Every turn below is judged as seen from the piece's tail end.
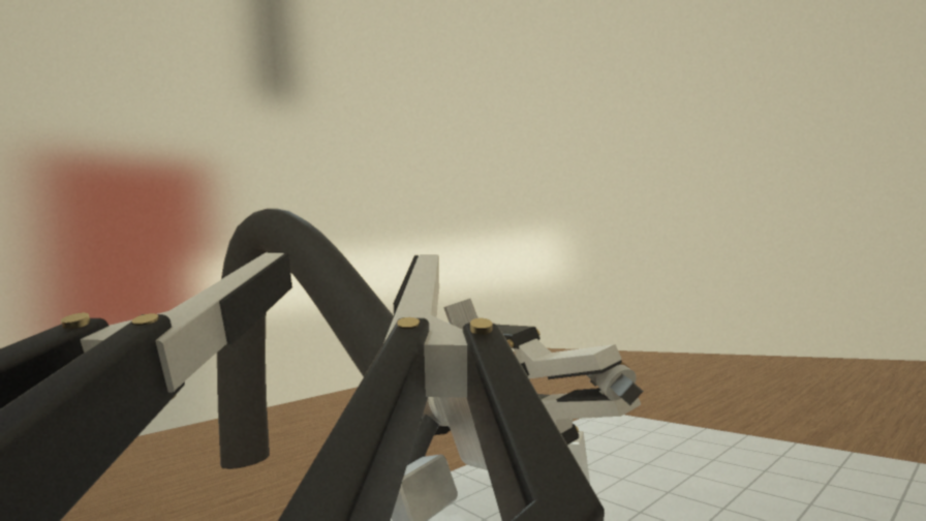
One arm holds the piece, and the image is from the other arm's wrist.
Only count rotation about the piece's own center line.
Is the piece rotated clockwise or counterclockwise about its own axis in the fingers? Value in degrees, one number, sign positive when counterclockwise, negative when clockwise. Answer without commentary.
-27
